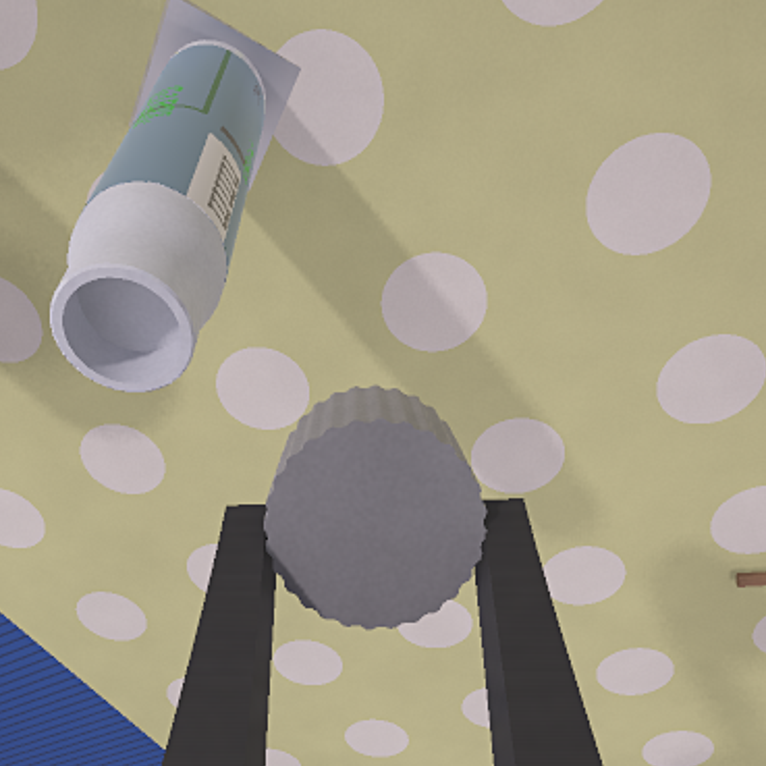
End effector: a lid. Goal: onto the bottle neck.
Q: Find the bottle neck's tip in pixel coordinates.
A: (122,333)
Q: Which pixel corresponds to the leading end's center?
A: (370,477)
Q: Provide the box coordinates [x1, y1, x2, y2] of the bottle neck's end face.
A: [52, 267, 191, 391]
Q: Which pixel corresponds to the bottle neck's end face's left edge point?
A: (52,319)
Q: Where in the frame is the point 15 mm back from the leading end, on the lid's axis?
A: (373,508)
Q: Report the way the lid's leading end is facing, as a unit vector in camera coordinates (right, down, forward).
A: [0.03, -0.36, 0.93]
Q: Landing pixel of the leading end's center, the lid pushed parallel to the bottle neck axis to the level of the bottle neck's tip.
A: (370,438)
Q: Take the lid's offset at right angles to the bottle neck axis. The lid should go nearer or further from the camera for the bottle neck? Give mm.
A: Nearer, 10 mm.
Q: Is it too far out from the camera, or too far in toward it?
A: Too far out from the camera, 10 mm.
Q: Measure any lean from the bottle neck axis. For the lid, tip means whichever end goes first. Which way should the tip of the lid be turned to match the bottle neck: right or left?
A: Left
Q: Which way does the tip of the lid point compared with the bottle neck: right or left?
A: Right
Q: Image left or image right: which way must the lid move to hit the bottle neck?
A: Image left
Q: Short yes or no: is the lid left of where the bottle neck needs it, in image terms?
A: No
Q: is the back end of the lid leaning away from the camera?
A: no
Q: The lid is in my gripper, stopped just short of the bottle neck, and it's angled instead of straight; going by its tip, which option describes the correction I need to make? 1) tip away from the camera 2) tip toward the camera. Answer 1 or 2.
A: 2
